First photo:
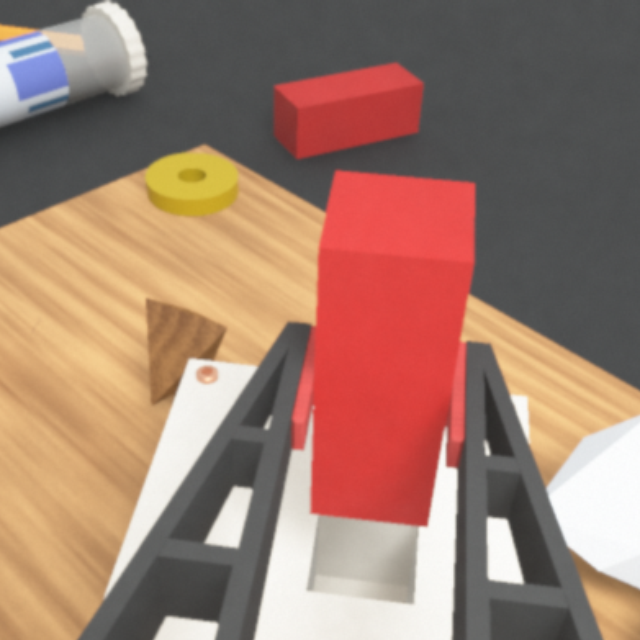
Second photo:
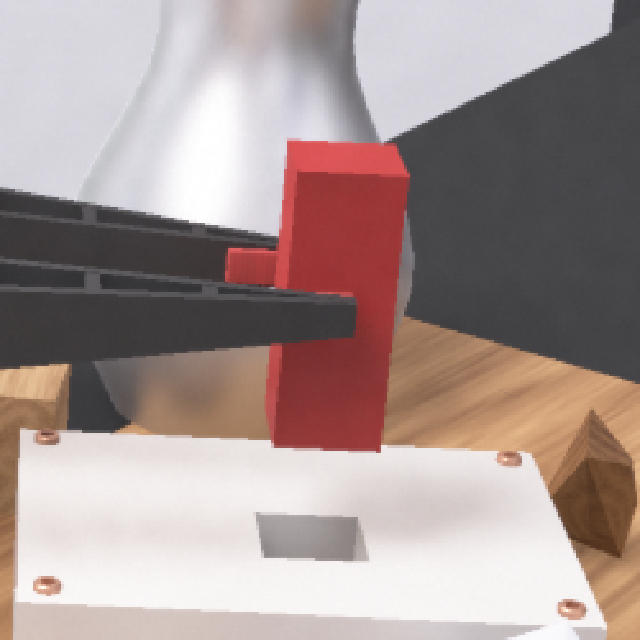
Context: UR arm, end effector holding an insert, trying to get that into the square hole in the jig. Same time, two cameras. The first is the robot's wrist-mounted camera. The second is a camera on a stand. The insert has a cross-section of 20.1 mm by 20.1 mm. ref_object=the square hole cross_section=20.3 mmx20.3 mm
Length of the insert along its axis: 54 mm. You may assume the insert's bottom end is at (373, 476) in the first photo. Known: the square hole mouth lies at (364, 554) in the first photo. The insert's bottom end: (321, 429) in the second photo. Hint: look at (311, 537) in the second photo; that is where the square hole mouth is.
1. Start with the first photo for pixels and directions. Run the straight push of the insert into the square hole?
Yes. It's lined up and straight, so slide it straight in.
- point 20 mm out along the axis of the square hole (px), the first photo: (372, 485)
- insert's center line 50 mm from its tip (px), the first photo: (398, 236)
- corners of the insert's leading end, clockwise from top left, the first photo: (324, 430), (432, 442), (428, 527), (309, 513)
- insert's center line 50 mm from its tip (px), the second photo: (345, 176)
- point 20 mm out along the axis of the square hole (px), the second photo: (320, 441)
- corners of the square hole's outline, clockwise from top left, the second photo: (254, 512), (358, 517), (370, 562), (262, 557)
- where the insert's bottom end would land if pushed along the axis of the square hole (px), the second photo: (311, 536)
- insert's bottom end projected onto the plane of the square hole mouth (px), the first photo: (364, 554)

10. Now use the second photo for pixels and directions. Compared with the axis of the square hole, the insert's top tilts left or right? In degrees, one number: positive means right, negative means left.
0

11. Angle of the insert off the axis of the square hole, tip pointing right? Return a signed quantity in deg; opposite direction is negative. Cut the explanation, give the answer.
0

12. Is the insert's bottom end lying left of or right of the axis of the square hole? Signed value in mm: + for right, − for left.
0.0
